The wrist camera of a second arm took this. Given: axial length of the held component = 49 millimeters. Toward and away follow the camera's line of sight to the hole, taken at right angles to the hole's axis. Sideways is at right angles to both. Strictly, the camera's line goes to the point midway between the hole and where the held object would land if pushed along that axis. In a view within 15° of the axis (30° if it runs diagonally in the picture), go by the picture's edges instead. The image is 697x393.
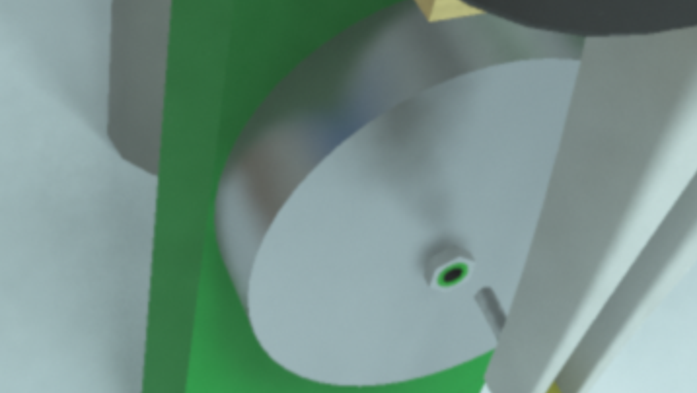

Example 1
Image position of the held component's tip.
(482, 291)
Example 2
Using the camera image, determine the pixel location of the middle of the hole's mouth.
(452, 274)
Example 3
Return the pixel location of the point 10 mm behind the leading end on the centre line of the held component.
(501, 326)
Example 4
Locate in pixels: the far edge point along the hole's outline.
(455, 280)
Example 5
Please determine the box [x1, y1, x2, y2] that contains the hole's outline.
[442, 267, 462, 282]
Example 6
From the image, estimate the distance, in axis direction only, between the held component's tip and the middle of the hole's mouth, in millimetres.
8 mm
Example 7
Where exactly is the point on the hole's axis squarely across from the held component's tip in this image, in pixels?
(467, 301)
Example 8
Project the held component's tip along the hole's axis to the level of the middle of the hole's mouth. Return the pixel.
(467, 265)
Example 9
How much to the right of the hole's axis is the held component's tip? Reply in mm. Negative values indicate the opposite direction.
+4
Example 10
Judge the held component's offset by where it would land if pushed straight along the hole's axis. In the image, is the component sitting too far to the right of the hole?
Yes
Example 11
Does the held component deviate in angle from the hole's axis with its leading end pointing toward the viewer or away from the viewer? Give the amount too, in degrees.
away, 3°
